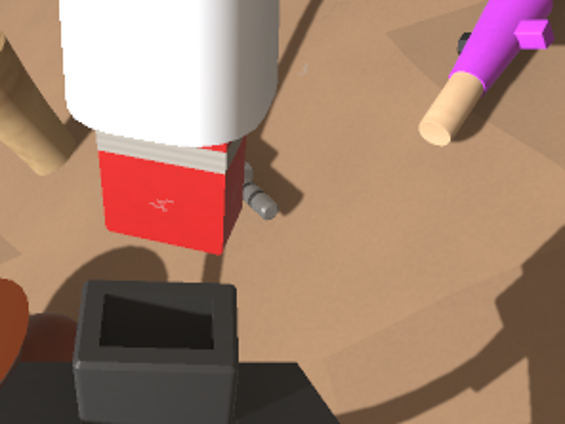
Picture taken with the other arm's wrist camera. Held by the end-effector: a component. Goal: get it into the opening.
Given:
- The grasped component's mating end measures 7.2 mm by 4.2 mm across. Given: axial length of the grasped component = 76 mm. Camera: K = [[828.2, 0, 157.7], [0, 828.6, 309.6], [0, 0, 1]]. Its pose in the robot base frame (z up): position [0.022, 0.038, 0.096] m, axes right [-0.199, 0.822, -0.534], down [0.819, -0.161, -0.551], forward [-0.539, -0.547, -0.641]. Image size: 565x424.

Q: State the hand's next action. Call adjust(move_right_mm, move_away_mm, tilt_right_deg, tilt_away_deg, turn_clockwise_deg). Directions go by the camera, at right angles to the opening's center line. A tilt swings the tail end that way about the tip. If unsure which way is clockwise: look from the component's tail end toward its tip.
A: adjust(-1.1, 2.0, 2, -2, -17)
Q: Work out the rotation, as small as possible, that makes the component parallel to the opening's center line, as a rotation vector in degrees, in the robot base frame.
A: [-2, 1, -1]
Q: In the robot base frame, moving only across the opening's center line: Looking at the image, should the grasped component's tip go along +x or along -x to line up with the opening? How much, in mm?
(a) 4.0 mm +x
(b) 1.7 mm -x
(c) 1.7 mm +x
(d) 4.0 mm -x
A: b
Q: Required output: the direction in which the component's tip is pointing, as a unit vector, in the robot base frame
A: [0.16, -0.48, -0.86]
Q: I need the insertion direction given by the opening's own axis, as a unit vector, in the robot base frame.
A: [0.14, -0.51, -0.85]
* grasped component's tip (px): (174, 221)
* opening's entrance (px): (157, 320)
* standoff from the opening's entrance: 11.4 mm
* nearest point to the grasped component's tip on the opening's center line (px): (157, 200)
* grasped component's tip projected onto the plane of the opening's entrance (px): (172, 342)
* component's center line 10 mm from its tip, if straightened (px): (177, 76)
